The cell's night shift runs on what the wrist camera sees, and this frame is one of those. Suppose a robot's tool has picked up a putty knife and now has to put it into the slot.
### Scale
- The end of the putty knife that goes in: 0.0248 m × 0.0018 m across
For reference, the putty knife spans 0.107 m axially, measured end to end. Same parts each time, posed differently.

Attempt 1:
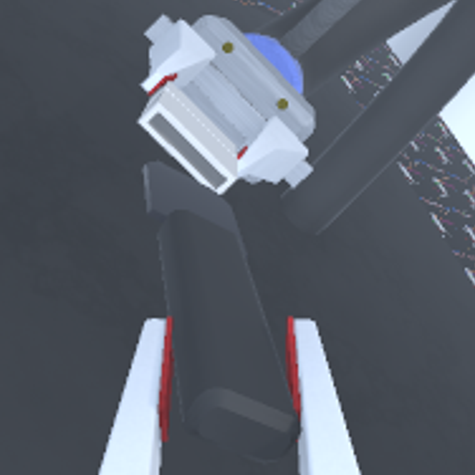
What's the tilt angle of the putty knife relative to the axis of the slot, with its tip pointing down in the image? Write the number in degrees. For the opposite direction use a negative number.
-5
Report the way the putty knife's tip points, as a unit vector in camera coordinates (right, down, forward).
[-0.15, -0.42, 0.90]
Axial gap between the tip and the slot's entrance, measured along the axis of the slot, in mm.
Hard to tell from nearly end-on: roughly 0 to 25 mm. A look from the side would help.

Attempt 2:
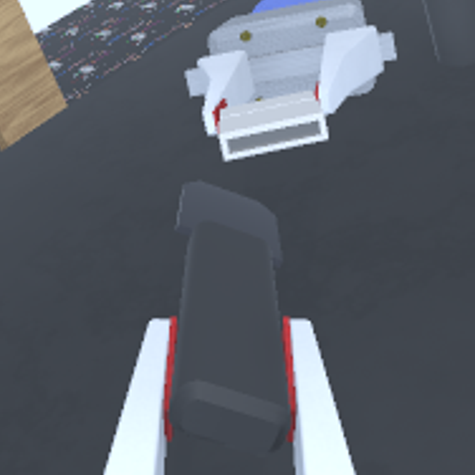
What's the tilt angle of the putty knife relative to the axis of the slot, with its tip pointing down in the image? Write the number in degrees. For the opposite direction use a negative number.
-2
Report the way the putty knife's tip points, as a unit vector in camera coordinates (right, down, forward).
[-0.02, -0.36, 0.93]
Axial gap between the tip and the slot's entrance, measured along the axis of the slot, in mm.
Hard to tell from nearly end-on: roughly 9 to 34 mm. A look from the side would help.
